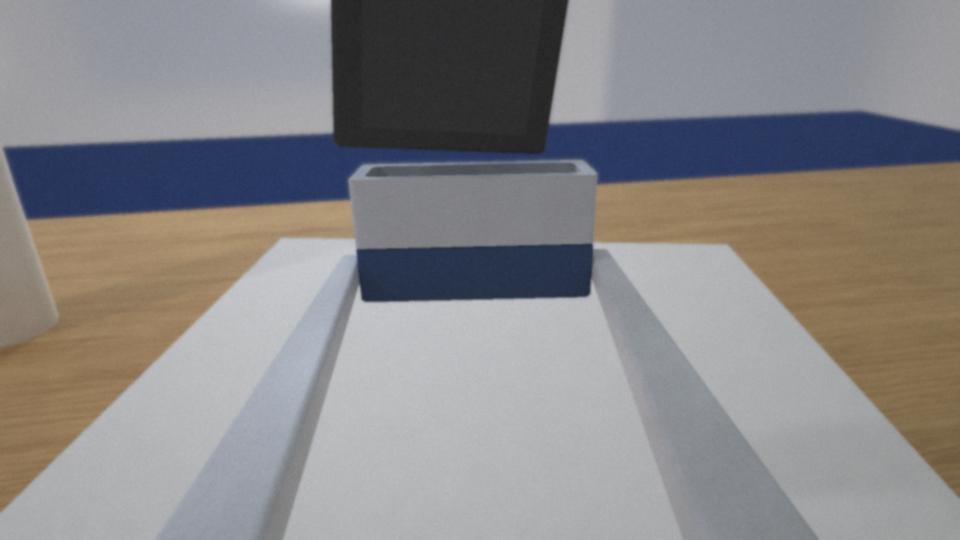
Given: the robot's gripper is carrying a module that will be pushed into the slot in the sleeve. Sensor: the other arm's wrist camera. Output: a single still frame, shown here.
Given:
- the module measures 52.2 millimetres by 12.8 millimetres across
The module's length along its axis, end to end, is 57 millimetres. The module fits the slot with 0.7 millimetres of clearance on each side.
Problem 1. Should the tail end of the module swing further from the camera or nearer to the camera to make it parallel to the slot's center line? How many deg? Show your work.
If it were straight, the module would be seen about 82° from end-on
It's seen about 75° from end-on
Its tail end leans 82 - 75 = 7° nearer to the camera, so its leading end points further from the camera
=> 7° further
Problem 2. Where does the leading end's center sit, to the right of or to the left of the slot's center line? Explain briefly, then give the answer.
Leading end at x=440, y=144, slot at x=473, y=169
Gap along the axis ≈ 6.4 mm
Pushed straight in, it lands at x=441, y=169
Its miss has a component of 31.3 px to the left
Scale that way ≈ 3.91 px/mm
Offset = 31.3 / 3.91 = 8.0 mm
=> left
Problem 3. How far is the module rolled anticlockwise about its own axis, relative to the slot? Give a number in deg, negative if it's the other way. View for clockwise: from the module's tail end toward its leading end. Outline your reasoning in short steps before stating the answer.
Across its leading end, its midline runs from x=337, y=140 to x=535, y=148
Matched to the slot, that would run from x=339, y=134 to x=539, y=154
So it's rolled about 12° anticlockwise
=> 12
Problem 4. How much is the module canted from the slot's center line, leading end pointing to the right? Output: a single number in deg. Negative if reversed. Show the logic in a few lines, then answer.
Leading end at x=440, y=144
30 mm back along its center line: x=449, y=13
If it were straight, that would be at x=434, y=13
The difference has a component of 15.1 px to the right
At about 4.37 px/mm, that's 15.1 / 4.37 = 3.5 mm
Its tail end leans asin(3.5 / 30) = 7° that way, so its leading end points to the left
=> -7
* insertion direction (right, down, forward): [0.02, 0.93, 0.36]
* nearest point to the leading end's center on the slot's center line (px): x=472, y=143
